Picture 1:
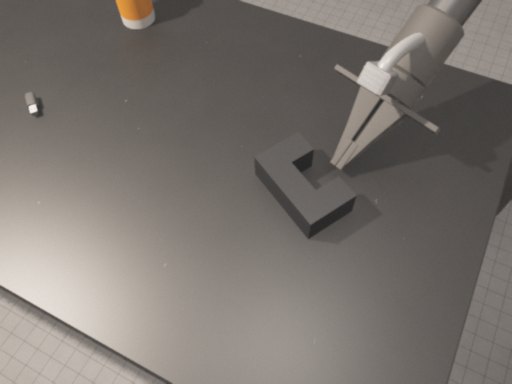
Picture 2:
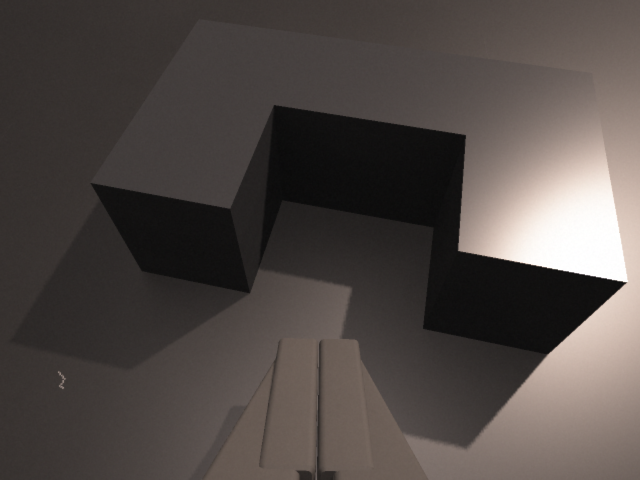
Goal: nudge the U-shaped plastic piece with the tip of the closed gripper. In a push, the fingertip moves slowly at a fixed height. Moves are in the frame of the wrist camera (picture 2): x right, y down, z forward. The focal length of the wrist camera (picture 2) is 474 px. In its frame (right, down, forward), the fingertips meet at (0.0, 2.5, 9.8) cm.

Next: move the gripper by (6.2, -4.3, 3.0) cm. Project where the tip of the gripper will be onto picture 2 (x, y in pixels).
(548, 176)

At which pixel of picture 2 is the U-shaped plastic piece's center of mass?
(363, 163)

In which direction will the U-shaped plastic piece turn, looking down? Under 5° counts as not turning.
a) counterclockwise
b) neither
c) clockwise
a
